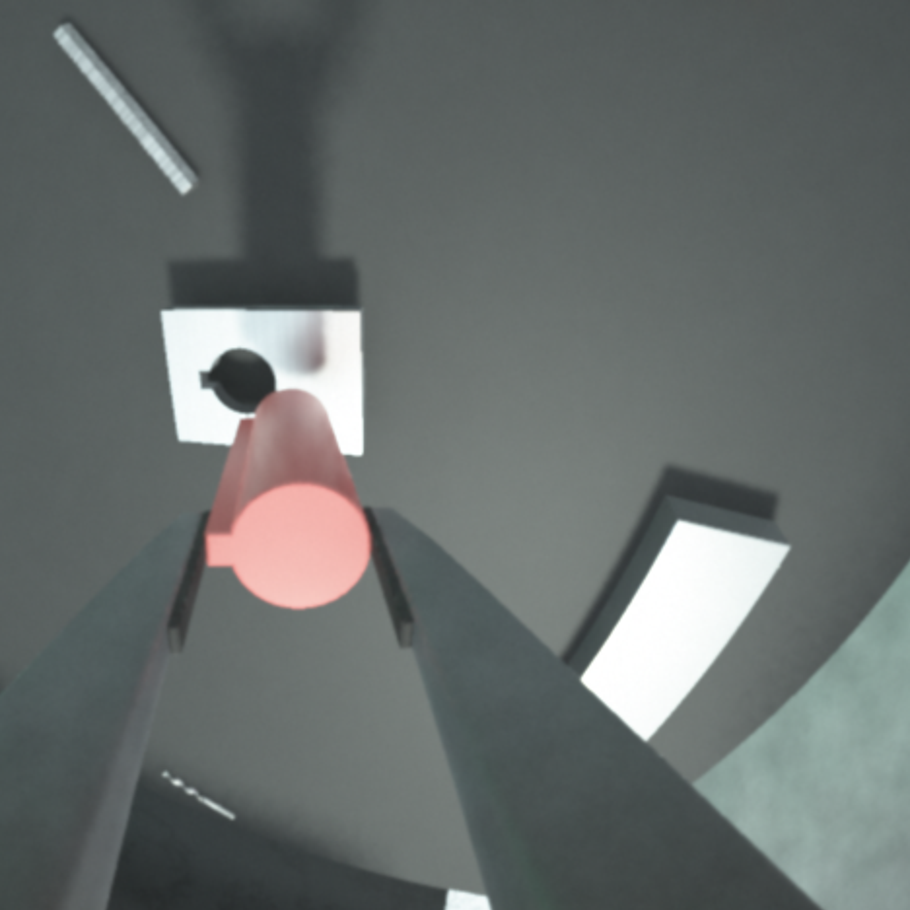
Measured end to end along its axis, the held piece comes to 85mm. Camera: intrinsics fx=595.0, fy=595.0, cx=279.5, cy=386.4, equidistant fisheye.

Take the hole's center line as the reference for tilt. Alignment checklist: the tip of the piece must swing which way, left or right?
right
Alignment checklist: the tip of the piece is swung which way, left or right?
left
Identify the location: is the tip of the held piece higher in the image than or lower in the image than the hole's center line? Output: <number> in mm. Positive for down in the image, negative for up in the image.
3.2
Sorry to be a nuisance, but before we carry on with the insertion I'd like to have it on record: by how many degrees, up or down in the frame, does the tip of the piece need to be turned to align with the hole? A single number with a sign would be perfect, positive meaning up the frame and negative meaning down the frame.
+13°
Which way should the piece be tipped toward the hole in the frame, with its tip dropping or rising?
rising
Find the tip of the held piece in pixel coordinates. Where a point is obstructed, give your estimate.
(291, 425)
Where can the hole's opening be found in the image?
(242, 381)
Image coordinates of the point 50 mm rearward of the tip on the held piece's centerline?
(295, 480)
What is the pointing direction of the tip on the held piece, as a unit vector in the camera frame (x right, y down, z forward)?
[0.00, -0.17, 0.98]
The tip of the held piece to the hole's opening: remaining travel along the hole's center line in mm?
21.5 mm
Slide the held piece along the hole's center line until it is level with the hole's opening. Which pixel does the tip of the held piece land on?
(308, 398)
